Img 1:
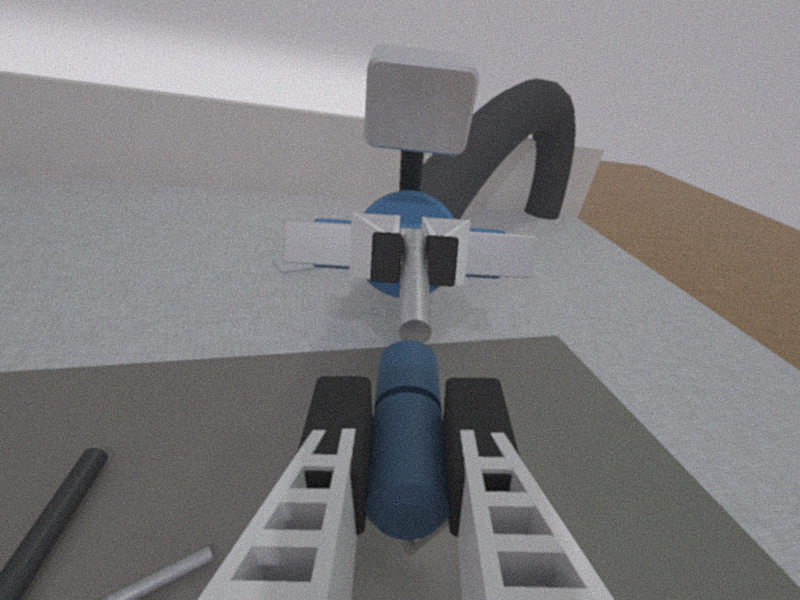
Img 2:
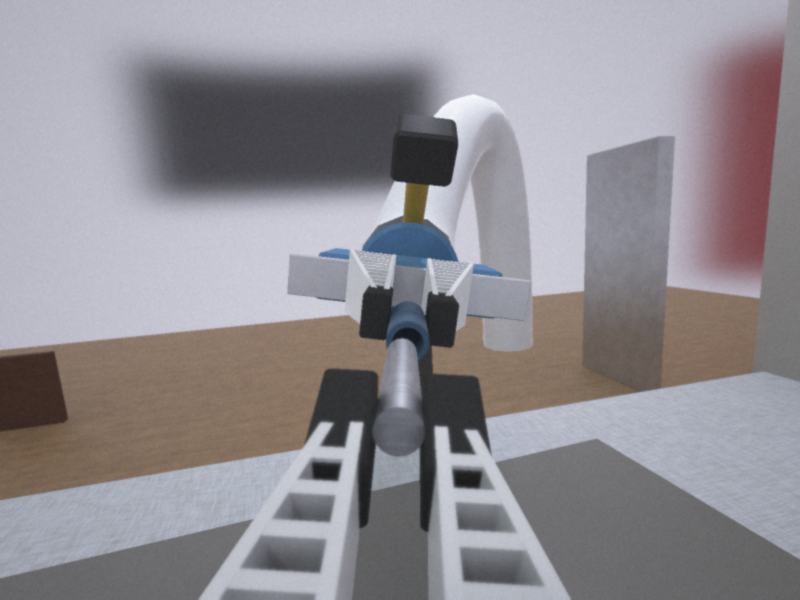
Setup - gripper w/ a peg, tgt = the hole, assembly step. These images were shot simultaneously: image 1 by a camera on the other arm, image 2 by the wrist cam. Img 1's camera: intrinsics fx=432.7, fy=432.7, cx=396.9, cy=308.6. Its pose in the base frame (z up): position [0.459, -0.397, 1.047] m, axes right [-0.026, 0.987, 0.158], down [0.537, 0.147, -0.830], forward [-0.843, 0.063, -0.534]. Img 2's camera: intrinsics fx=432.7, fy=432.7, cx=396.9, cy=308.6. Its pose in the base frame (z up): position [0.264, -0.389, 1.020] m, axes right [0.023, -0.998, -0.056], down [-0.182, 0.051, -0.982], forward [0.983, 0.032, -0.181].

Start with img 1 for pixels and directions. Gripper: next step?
Swing the peg's rear end 3 degrees further from the camera, pivoting on its tip. Move the peg 1.6 mm to the left. Then push it straight in.
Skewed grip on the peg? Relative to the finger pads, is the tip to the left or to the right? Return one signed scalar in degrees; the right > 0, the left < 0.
0
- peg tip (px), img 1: [415, 332]
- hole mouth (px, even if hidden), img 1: [408, 362]
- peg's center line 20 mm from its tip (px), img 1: [414, 288]
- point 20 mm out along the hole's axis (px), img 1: [408, 312]
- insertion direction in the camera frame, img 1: [-0.03, 0.53, -0.84]
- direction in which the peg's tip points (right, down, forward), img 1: [-0.03, 0.57, -0.82]
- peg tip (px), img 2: [401, 353]
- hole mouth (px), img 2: [407, 342]
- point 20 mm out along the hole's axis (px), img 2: [407, 364]
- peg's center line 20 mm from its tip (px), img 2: [400, 375]
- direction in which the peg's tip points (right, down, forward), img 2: [0.02, -0.14, 0.99]
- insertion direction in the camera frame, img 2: [0.02, -0.19, 0.98]
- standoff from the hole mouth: 11.3 mm
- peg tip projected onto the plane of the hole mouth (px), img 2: [402, 342]
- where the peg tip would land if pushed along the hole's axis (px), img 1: [415, 362]
